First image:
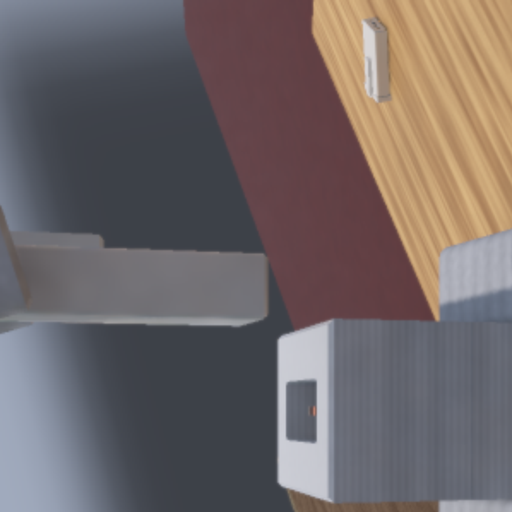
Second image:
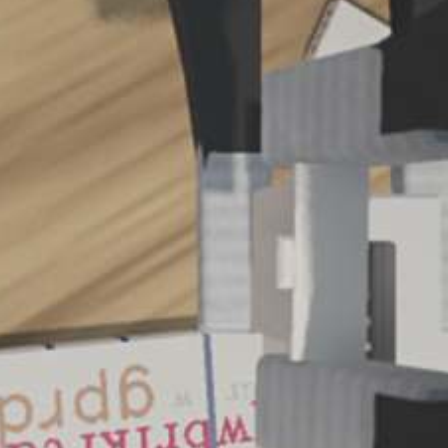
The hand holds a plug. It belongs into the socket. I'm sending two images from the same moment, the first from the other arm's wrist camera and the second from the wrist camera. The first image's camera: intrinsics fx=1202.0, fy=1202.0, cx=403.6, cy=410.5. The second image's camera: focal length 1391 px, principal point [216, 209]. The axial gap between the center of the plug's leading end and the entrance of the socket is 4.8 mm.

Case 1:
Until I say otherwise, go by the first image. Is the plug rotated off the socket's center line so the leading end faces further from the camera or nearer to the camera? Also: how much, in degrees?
0°
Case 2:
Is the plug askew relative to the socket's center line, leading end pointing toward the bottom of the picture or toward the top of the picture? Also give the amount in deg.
0°
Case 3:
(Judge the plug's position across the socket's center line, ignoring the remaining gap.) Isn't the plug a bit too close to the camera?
Yes
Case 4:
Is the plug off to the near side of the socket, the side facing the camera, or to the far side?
near
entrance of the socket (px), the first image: [300, 410]
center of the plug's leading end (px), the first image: [254, 292]
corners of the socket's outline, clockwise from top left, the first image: [286, 381], [316, 378], [316, 443], [286, 440]
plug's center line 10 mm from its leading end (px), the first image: [128, 288]
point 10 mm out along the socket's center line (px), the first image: [183, 410]
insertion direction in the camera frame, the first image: [0.96, 0.00, 0.28]
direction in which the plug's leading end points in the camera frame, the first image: [0.96, 0.00, 0.28]
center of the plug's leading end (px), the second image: [278, 261]
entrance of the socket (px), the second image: [369, 309]
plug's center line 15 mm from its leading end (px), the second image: [304, 261]
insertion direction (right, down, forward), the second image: [-0.10, 0.03, 0.99]
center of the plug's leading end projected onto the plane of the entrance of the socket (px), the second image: [270, 260]
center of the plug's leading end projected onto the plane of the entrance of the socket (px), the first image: [311, 293]
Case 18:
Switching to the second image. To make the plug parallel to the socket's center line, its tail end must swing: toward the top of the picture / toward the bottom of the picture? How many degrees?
0°
